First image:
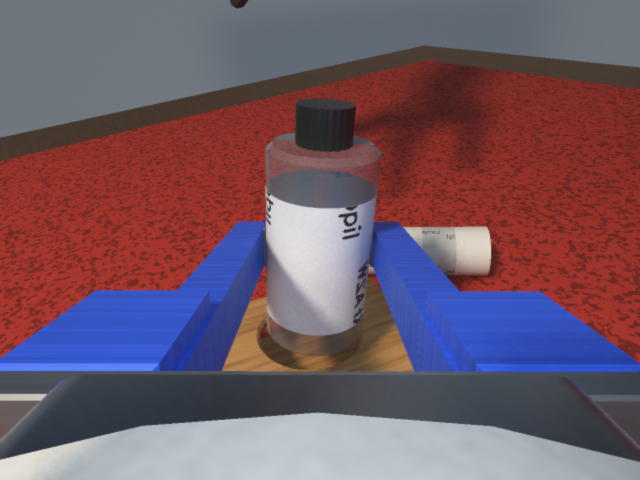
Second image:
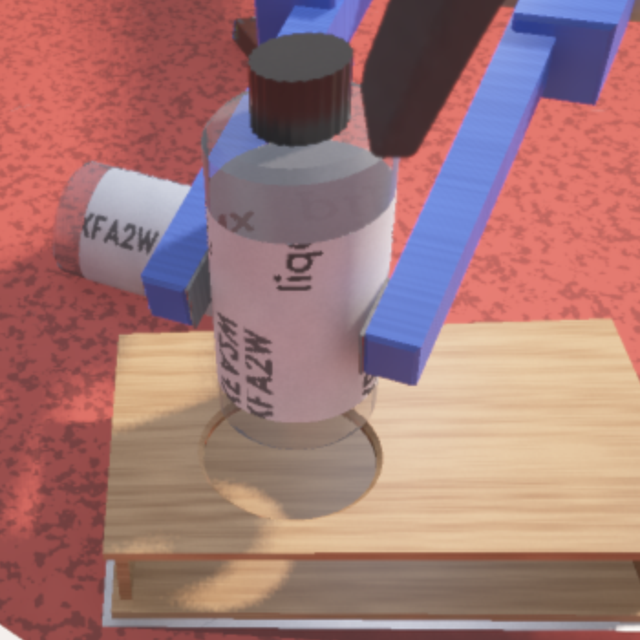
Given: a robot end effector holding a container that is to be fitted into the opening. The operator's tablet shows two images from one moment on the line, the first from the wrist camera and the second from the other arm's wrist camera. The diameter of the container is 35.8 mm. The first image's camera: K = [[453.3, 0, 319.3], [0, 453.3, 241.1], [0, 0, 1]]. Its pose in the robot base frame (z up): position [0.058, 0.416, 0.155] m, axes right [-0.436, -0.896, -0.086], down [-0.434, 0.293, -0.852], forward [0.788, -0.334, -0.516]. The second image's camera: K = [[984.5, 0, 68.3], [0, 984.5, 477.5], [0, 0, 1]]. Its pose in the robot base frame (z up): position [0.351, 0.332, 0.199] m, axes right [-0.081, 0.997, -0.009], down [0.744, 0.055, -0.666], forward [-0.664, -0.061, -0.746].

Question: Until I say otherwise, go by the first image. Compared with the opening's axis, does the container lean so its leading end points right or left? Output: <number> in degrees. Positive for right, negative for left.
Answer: -2.5
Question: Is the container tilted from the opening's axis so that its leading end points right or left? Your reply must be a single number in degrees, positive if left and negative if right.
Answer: 2.5
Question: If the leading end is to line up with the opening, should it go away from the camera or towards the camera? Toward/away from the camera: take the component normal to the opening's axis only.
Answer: away
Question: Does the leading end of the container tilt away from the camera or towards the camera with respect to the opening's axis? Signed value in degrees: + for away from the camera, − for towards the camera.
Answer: -1.7
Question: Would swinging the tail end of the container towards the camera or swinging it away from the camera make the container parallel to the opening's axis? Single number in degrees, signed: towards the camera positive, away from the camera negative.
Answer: 1.7
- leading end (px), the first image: (314, 327)
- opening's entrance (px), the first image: (309, 331)
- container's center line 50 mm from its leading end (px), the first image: (320, 205)
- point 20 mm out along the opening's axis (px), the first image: (309, 290)
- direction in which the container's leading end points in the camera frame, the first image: [-0.05, 0.89, 0.45]
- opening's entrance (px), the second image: (288, 451)
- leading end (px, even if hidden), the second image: (296, 399)
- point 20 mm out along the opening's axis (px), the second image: (293, 388)
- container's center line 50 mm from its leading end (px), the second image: (298, 217)
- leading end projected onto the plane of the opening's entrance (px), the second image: (294, 426)
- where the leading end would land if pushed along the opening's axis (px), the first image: (314, 345)
